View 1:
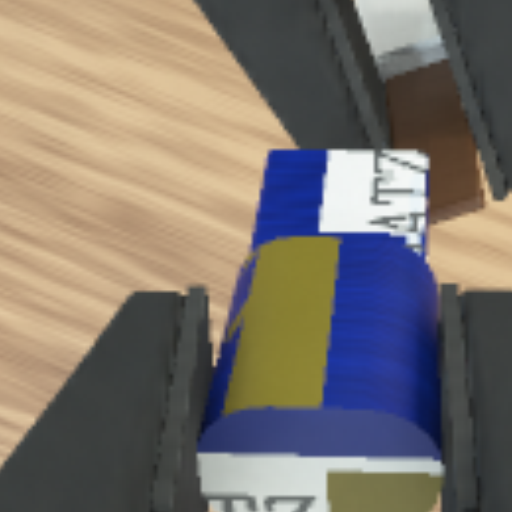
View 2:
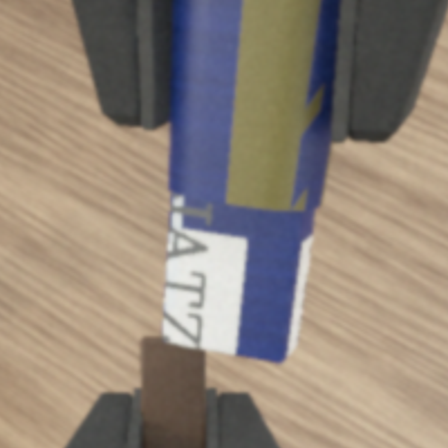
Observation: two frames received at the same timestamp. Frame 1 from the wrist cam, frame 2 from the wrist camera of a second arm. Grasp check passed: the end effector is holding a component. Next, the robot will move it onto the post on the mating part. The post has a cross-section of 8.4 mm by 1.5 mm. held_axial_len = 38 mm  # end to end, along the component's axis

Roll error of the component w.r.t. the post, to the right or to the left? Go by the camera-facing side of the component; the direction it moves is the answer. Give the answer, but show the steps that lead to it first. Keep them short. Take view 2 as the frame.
Across its leading end, its midline runs from [171, 332] to [290, 355]
Matched to the post, that would run from [168, 338] to [292, 348]
So it's rolled about 19° to the left
Answer: left

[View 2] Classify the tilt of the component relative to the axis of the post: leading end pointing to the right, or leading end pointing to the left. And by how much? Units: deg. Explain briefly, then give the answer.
Leading end at [230, 343]
30 mm back along its center line: [258, 59]
If it were straight, that would be at [234, 58]
The difference has a component of 23.6 px to the right
At about 9.86 px/mm, that's 23.6 / 9.86 = 2.4 mm
Its tail end leans asin(2.4 / 30) = 5° that way, so its leading end points to the left
Answer: 5° left

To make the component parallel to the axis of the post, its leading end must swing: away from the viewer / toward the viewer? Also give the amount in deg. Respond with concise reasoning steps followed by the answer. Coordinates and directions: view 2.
If it were straight, the component would be seen about 76° from end-on
It's seen about 71° from end-on
Its tail end leans 76 - 71 = 5° toward the viewer, so its leading end points away from the viewer
Answer: 5° toward

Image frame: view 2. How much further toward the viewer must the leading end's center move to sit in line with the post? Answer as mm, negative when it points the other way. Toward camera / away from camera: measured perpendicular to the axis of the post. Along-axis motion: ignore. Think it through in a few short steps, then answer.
View 2: leading end at [230, 343], post at [173, 337]
View 1: leading end at [349, 185], post at [443, 217]
Let g be the gap along the axis, d the offset away from view 2's camera, and s the offset to the right in view 2
s ≈ 6.9 mm
In view 2 it looks -0.8 mm out along the axis: 0.97 g + 0.24 d - 0.01 s = -0.8
In view 1 it looks -4.1 mm out along the axis: 0.61 g + 0.78 d + 0.14 s = -4.1
Solving: g = 1.1 mm, d = -7.3 mm
Answer: -7.3
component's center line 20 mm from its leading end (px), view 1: [334, 320]
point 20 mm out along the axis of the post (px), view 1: [464, 360]
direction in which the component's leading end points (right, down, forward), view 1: [0.04, -0.67, 0.74]
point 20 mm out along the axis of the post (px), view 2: [170, 167]
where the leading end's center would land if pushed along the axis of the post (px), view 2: [230, 352]
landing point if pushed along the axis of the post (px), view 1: [348, 178]

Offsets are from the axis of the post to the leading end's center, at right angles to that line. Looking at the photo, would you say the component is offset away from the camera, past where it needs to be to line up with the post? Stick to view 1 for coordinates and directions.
No

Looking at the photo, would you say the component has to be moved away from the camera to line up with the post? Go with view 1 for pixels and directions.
Yes
